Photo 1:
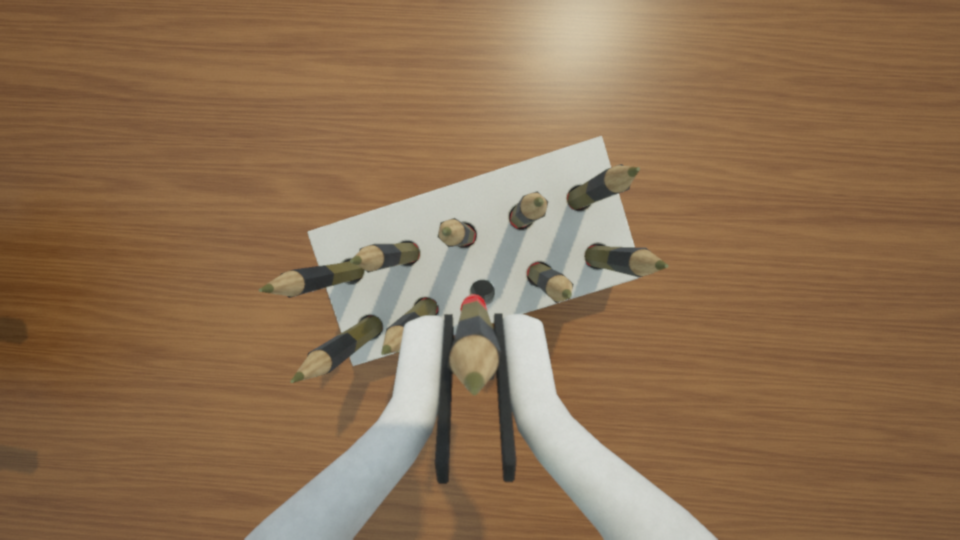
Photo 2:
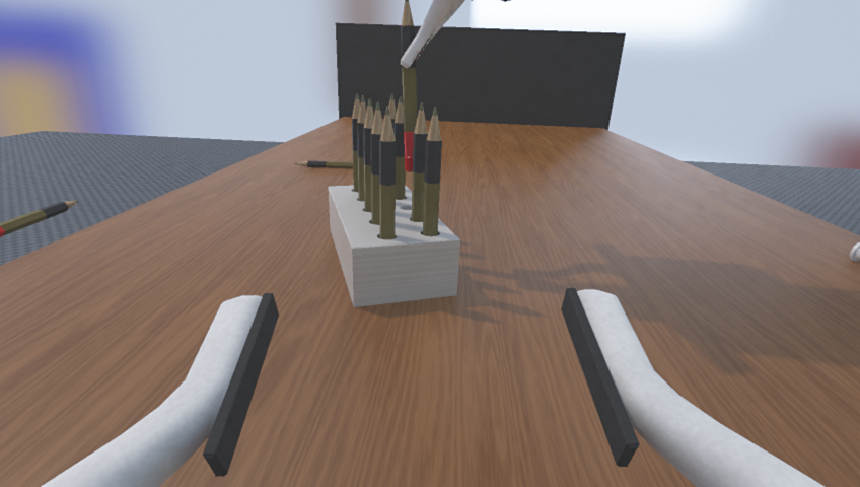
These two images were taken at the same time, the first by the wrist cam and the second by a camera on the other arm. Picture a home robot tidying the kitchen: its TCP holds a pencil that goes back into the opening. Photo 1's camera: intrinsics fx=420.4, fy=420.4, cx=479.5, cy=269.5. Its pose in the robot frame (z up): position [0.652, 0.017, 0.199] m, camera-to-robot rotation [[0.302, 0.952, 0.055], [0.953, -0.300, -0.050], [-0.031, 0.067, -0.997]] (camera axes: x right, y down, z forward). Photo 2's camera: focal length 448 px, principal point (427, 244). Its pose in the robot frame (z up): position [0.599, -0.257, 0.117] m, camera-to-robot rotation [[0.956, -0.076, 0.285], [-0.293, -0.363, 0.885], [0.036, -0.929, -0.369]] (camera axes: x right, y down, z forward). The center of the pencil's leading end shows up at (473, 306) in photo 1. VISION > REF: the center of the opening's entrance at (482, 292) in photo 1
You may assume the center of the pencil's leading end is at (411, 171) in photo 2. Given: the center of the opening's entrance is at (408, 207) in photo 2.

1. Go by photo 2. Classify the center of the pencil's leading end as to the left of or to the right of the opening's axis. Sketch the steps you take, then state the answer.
Leading end at (411, 171), opening at (408, 207)
Gap along the axis ≈ 23.8 mm
Pushed straight in, it lands at (410, 208)
Its miss has a component of 3.0 px right
Scale that way ≈ 1.58 px/mm
Offset = 3.0 / 1.58 = 1.9 mm
Answer: Right
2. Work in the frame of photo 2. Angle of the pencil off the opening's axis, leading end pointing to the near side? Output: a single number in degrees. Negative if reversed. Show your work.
If it were straight, the pencil would be seen about 77° from end-on
It's seen about 80° from end-on
Its back end leans 80 - 77 = 3° to the far side, so its leading end points to the near side
Answer: 3
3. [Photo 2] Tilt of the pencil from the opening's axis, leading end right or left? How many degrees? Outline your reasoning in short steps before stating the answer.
Leading end at (411, 171)
50 mm back along its center line: (409, 84)
If it were straight, that would be at (413, 84)
The difference has a component of 4.6 px left
At about 1.75 px/mm, that's 4.6 / 1.75 = 2.6 mm
Its back end leans asin(2.6 / 50) = 3° that way, so its leading end points right
Answer: 3° right
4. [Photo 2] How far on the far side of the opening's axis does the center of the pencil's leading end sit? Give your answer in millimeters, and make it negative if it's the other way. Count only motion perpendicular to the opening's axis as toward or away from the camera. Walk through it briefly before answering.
Leading end at (411, 171), opening at (408, 207)
Gap along the axis ≈ 23.8 mm
Pushed straight in, it lands at (410, 208)
Its miss has a component of 1.2 px to the near side
Scale that way ≈ 0.47 px/mm
Offset = 1.2 / 0.47 = 2.6 mm
Answer: -2.6
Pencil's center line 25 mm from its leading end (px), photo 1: (473, 315)
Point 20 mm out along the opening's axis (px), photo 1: (480, 299)
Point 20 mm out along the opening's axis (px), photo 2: (408, 176)
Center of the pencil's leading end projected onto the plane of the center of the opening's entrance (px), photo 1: (476, 297)
